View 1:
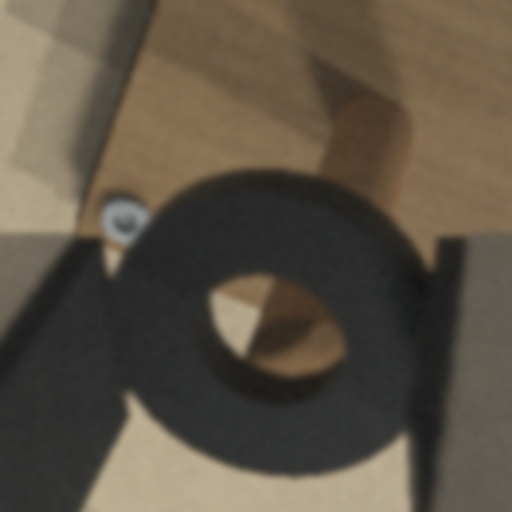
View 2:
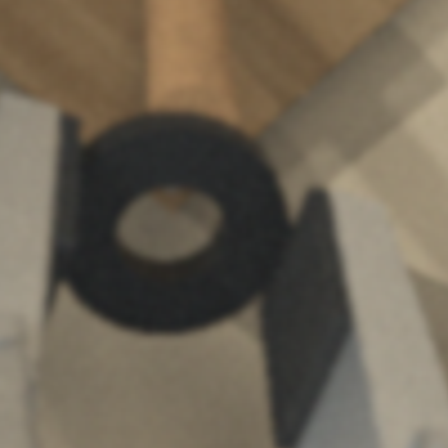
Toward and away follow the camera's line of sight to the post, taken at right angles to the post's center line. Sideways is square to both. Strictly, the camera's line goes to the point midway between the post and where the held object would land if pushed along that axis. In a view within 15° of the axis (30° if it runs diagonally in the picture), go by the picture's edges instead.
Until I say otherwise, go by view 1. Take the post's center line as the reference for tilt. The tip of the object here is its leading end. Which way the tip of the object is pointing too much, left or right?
It points too much to the right.
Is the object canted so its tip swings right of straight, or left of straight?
Right
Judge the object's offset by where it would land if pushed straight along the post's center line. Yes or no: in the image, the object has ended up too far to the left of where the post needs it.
Yes
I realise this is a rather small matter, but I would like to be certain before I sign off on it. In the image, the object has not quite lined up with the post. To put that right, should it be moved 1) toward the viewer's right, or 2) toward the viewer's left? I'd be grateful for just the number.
1
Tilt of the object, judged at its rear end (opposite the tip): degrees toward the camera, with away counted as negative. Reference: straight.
-3°
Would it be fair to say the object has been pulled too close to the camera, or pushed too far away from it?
pulled
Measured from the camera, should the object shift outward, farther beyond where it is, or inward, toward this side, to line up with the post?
Outward
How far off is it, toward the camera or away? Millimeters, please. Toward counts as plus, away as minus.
+7 mm
